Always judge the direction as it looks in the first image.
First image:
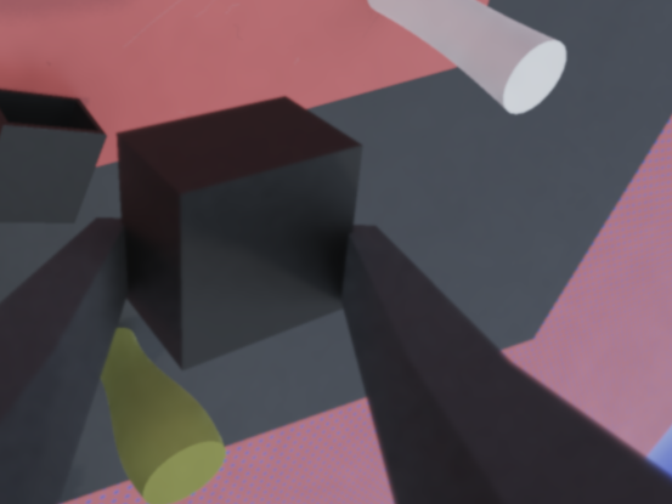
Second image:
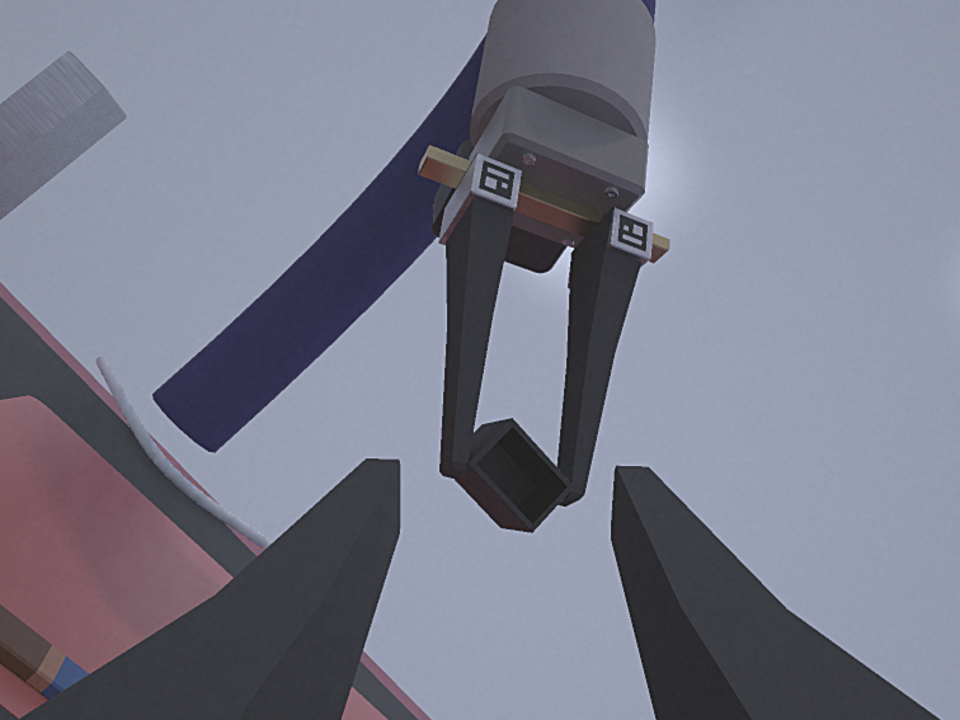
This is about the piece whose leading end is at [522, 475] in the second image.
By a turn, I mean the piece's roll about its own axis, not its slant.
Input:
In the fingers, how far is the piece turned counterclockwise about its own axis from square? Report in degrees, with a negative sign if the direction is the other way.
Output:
32
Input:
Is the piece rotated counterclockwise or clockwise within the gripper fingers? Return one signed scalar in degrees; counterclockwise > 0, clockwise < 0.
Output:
32
